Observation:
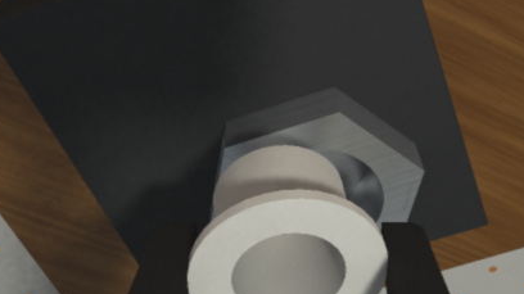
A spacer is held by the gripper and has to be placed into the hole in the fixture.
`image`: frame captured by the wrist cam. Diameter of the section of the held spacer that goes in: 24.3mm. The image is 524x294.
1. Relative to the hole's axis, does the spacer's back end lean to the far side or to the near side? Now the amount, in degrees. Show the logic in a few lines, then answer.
Leading end at (278, 197)
10 mm back along its center line: (284, 238)
If it were straight, that would be at (280, 238)
The difference has a component of 0.3 px to the near side
At about 4.22 px/mm, that's 0.3 / 4.22 = 0.1 mm
Its back end leans asin(0.1 / 10) = 1° that way, so its leading end points to the far side
=> 1° to the near side

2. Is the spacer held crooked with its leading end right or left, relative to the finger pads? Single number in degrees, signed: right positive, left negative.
-6

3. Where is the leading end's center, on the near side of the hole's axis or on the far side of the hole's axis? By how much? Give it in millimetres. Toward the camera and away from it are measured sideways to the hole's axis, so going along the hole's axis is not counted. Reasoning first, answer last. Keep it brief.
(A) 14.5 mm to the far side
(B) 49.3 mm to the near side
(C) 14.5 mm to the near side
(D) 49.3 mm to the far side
Leading end at (278, 197), hole at (314, 204)
Gap along the axis ≈ 12.5 mm
Pushed straight in, it lands at (276, 153)
Its miss has a component of 53.8 px to the near side
Scale that way ≈ 3.7 px/mm
Offset = 53.8 / 3.7 = 14.5 mm
=> C

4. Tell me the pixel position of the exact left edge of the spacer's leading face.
(213, 206)

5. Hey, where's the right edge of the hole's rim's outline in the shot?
(383, 198)

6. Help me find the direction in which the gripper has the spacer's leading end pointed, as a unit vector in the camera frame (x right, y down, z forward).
[-0.11, -0.43, 0.90]
